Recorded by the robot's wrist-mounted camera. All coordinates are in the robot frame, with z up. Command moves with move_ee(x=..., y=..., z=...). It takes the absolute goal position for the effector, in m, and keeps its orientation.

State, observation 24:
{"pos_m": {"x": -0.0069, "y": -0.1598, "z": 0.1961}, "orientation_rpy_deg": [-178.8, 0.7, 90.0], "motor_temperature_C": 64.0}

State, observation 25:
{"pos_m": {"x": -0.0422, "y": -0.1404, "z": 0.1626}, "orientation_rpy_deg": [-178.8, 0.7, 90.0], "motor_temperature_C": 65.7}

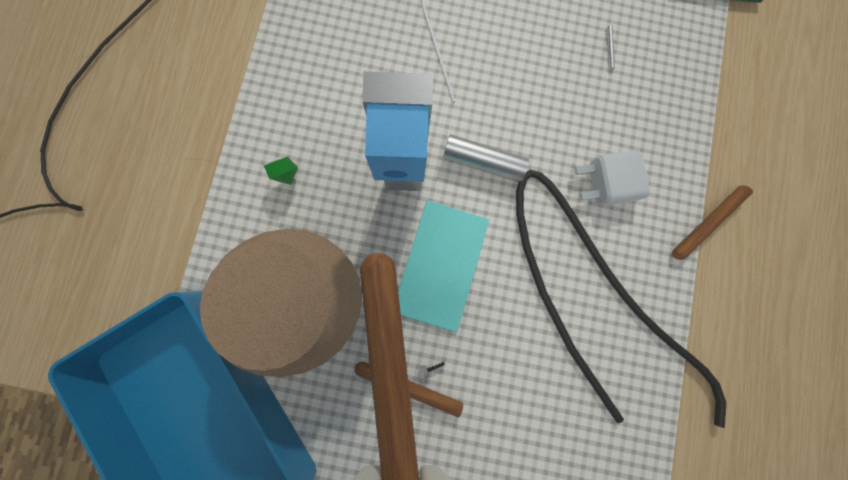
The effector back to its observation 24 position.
move_ee(x=-0.0069, y=-0.1598, z=0.1961)
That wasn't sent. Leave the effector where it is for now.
move_ee(x=-0.0422, y=-0.1404, z=0.1626)
